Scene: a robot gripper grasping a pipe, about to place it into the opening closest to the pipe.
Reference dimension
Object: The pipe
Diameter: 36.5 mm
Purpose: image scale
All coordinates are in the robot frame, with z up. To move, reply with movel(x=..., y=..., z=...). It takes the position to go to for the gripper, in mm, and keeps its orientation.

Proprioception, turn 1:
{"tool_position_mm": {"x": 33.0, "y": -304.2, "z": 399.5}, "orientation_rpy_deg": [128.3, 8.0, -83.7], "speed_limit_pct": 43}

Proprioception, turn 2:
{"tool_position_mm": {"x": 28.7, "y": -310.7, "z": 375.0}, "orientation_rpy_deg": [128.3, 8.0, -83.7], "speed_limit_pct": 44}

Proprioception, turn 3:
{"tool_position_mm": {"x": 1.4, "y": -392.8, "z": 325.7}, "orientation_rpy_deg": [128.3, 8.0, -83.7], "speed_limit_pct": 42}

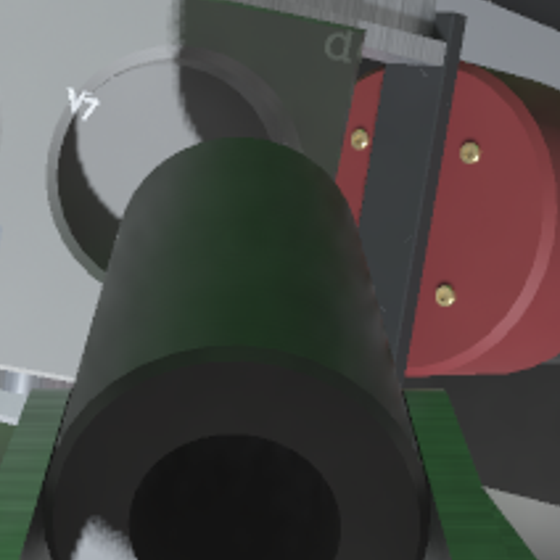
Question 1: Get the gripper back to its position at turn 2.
movel(x=28.7, y=-310.7, z=375.0)
